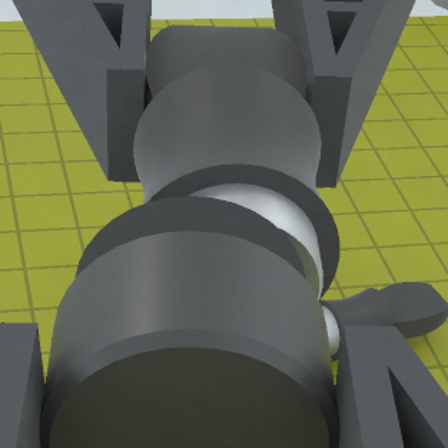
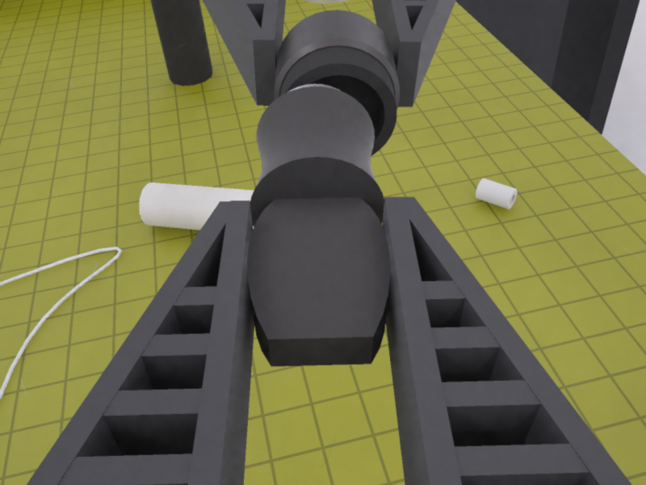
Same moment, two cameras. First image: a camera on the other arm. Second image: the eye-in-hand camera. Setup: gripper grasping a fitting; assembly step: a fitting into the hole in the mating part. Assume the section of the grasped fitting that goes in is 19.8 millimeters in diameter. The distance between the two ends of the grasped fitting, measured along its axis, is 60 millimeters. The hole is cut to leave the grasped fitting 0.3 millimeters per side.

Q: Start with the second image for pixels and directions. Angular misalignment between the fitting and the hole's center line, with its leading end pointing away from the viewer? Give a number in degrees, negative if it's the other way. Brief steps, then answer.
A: If it were straight, the fitting would be seen about 32° from end-on
It's seen about 33° from end-on
Its rear end leans 33 - 32 = 1° away from the viewer, so its leading end points toward the viewer
=> -1
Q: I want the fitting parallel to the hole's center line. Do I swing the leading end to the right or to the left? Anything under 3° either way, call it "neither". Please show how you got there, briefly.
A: Leading end at (315, 122)
50 mm back along its center line: (319, 298)
If it were straight, that would be at (316, 296)
The difference has a component of 3.3 px to the right
At about 6.37 px/mm, that's 3.3 / 6.37 = 0.5 mm
Its rear end leans asin(0.5 / 50) = 1° that way, so its leading end points to the left
=> neither
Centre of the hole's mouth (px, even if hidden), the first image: (190, 294)
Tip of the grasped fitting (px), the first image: (235, 290)
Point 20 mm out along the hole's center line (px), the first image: (191, 194)
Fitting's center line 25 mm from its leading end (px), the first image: (228, 170)
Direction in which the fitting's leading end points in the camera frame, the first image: [0.01, 0.69, -0.72]
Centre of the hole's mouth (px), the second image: (338, 118)
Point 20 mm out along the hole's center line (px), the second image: (341, 173)
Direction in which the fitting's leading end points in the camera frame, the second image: [-0.02, -0.69, 0.72]
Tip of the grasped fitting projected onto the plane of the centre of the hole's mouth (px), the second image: (315, 119)
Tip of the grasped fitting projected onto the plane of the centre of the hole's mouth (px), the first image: (235, 298)
